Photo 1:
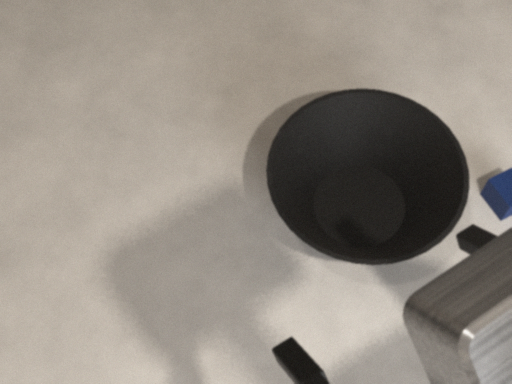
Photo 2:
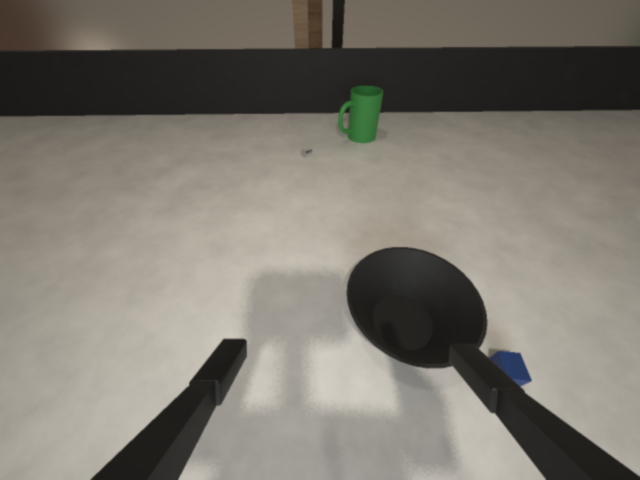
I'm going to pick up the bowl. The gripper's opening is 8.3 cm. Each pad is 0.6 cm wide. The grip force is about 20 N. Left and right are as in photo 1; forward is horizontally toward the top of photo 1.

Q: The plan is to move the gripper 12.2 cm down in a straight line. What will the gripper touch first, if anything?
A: Nothing
